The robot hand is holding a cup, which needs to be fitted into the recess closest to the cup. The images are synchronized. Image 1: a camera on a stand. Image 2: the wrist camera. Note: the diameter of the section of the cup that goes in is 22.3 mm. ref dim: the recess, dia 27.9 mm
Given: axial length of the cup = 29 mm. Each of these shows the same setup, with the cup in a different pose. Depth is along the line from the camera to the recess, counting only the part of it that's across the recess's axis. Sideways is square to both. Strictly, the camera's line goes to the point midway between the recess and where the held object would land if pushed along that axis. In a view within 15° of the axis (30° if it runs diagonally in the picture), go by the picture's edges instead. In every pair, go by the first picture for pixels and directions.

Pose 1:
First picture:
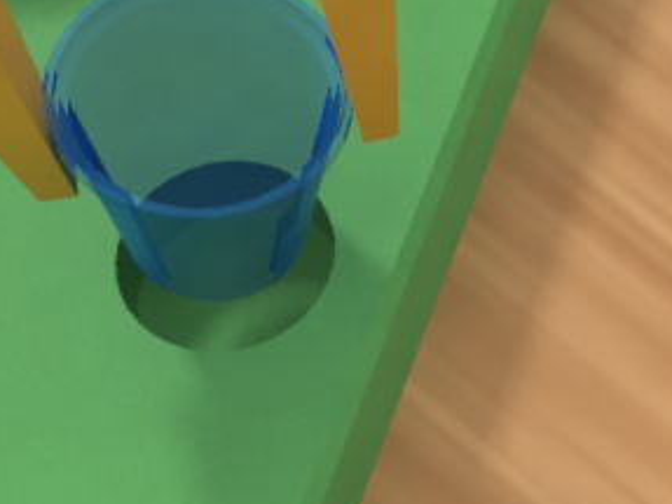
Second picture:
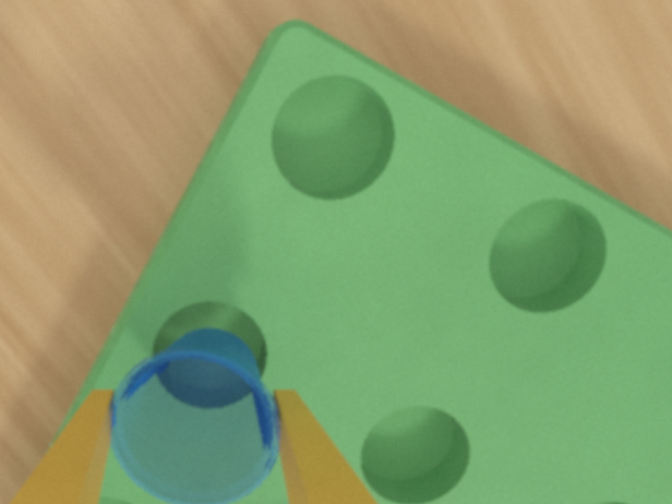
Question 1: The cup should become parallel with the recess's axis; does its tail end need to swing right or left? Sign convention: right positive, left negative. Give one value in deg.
-8.5
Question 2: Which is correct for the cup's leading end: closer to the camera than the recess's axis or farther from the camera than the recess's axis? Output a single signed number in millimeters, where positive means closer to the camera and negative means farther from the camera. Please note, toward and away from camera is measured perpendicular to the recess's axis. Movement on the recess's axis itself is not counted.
-3
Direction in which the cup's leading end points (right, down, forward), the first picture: [-0.13, 0.45, 0.88]
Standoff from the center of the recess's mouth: 2 mm

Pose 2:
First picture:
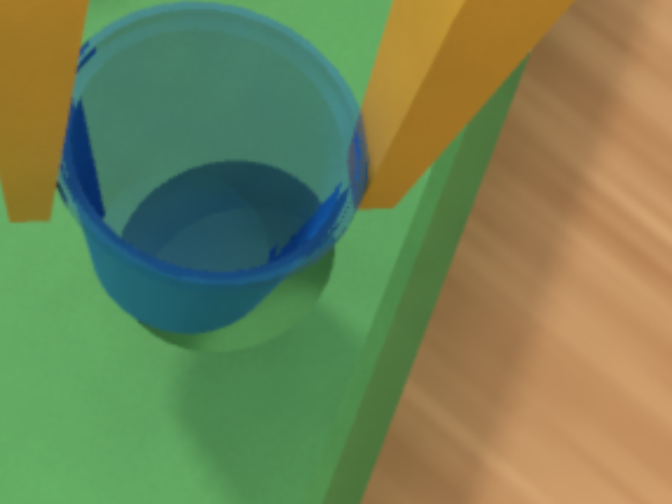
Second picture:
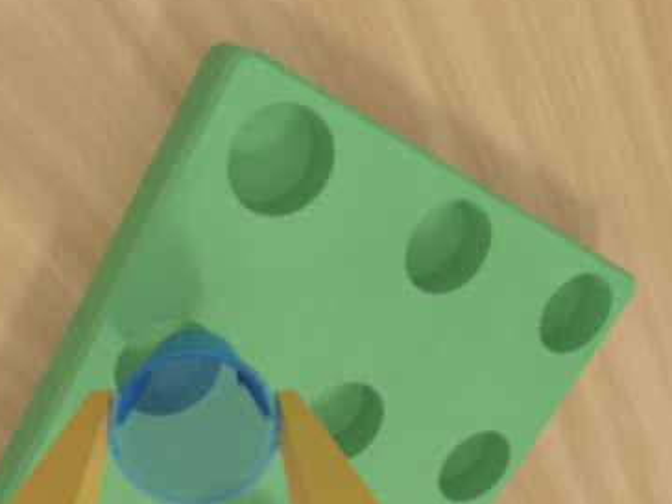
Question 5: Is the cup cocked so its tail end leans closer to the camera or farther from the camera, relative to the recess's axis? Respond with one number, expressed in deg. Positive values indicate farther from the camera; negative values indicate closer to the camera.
-12.0
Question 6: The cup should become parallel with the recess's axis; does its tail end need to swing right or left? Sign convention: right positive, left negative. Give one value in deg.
-15.5
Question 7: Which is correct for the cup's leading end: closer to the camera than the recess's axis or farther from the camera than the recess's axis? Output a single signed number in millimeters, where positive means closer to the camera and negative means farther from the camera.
3
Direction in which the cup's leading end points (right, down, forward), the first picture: [-0.32, 0.33, 0.89]
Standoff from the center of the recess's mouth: 9 mm

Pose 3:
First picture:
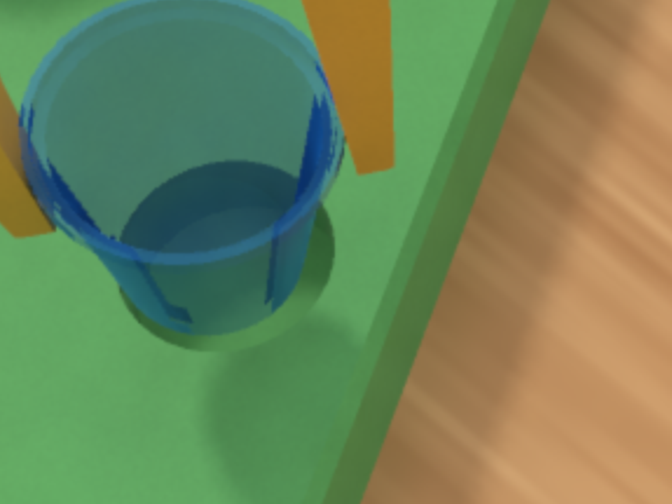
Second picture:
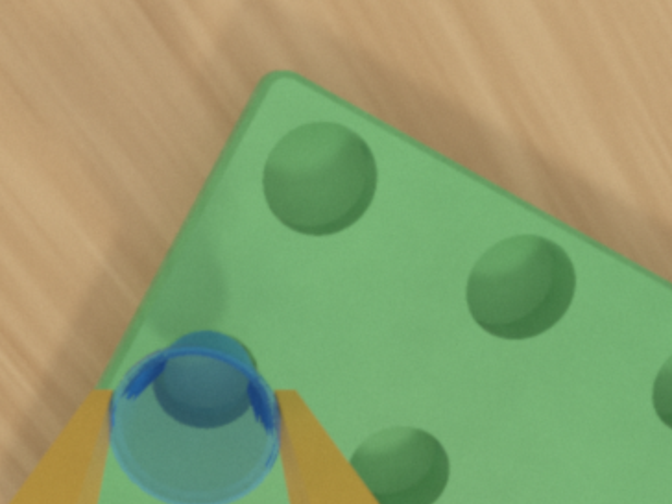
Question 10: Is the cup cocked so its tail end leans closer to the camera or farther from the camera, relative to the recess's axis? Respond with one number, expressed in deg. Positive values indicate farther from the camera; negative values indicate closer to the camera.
-3.3
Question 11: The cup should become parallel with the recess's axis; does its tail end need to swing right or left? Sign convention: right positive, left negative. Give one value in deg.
-5.6
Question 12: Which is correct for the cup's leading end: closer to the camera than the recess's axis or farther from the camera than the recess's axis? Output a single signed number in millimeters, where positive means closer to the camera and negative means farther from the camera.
7
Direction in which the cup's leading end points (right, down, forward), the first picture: [-0.10, 0.40, 0.91]
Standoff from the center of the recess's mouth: 12 mm

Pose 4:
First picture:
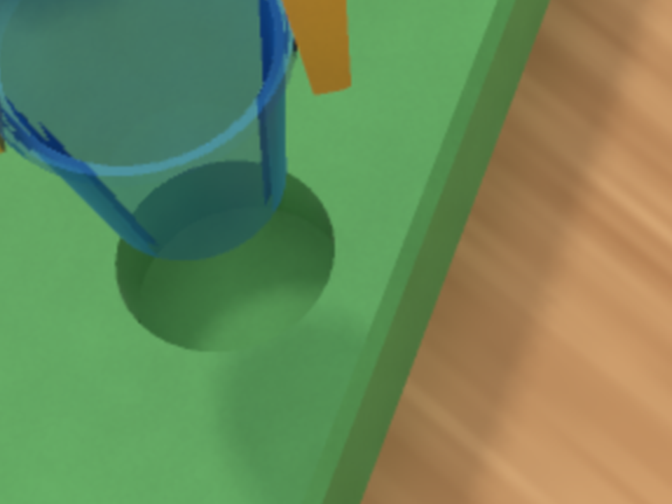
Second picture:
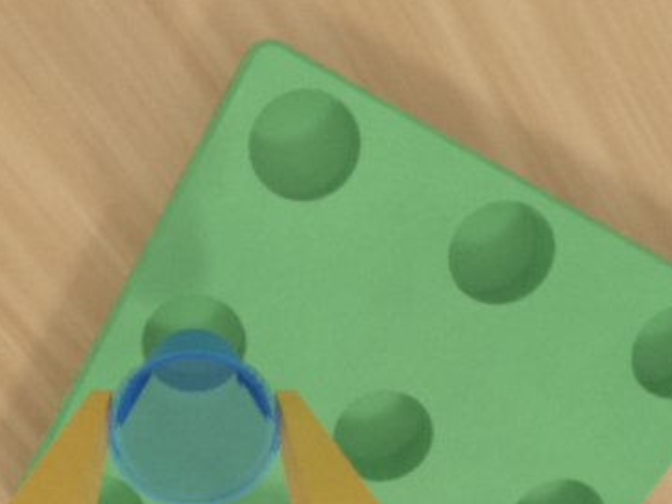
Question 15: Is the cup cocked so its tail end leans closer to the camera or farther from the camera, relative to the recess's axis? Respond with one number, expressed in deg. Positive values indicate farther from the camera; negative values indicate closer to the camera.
0.0
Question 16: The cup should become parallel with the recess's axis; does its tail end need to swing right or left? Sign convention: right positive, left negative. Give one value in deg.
0.0
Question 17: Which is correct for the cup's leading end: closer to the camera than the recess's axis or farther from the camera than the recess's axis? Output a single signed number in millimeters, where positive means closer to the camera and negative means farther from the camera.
0
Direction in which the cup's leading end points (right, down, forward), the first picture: [0.01, 0.42, 0.91]
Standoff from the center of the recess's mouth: 18 mm

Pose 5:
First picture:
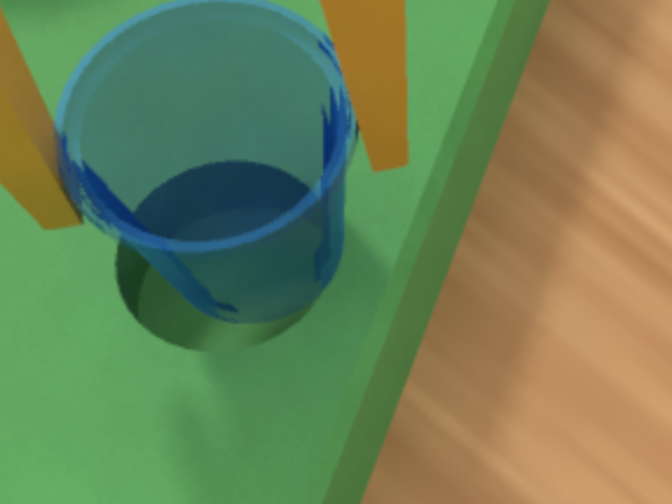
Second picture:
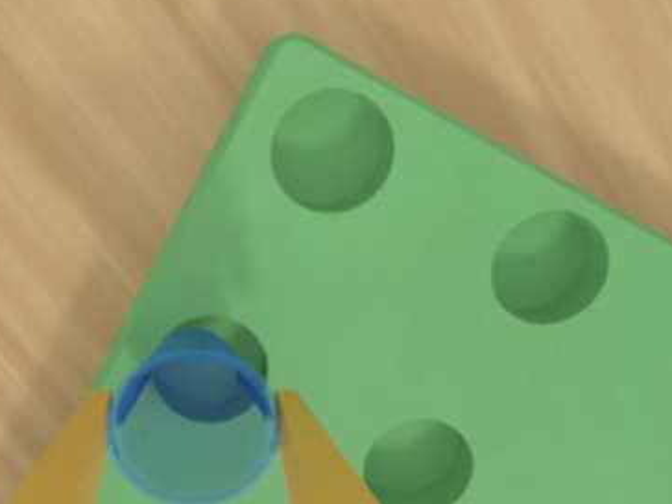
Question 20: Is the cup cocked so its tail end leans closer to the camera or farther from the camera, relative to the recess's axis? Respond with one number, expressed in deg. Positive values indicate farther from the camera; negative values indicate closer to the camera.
0.0
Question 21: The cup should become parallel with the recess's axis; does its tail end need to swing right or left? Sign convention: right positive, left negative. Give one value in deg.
0.0
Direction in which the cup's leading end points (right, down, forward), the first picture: [0.01, 0.42, 0.91]
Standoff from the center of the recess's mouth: 0 mm
